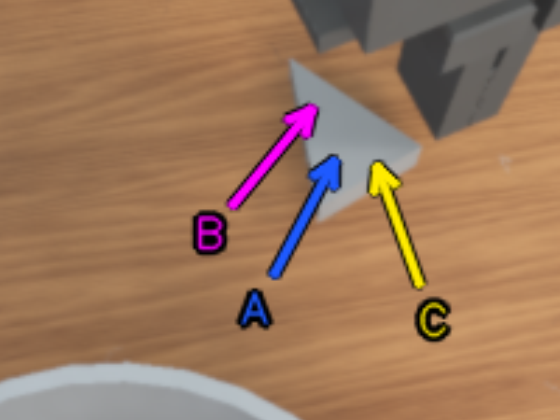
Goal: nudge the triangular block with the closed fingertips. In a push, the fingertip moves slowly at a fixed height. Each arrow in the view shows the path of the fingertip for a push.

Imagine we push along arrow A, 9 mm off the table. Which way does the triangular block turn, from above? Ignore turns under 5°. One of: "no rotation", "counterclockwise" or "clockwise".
counterclockwise
